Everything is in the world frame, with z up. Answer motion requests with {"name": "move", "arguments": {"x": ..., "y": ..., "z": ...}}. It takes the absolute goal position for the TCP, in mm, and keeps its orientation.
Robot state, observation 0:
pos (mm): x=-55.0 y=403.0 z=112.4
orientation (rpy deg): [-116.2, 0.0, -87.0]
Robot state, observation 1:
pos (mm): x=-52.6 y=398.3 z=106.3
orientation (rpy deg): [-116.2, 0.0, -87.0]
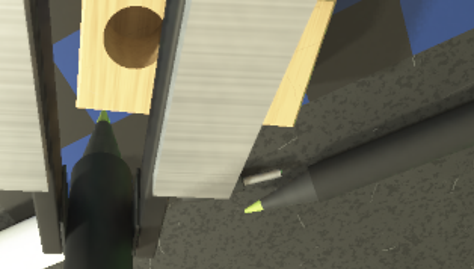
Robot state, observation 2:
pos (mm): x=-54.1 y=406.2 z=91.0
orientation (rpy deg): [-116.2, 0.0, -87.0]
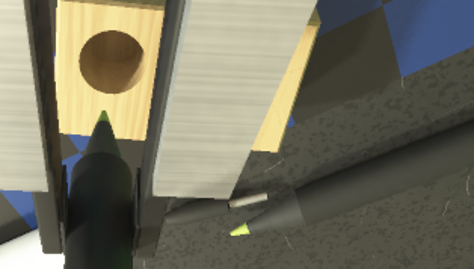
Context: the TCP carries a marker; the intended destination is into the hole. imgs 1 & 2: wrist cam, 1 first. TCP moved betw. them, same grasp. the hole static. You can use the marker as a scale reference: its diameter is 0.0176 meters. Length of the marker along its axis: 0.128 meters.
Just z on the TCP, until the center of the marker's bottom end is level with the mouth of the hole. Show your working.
Now at x=-54.1 y=406.2 z=91.0
Move by x=0.0 y=0.0 z=-28.8
x: -54.1 + 0.0 = -54.1
y: 406.2 + 0.0 = 406.2
z: 91.0 - 28.8 = 62.2
=> {"name": "move", "arguments": {"x": -54.1, "y": 406.2, "z": 62.2}}
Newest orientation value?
[-116.2, 0.0, -87.0]
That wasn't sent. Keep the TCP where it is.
{"name": "move", "arguments": {"x": -54.1, "y": 406.2, "z": 91.0}}
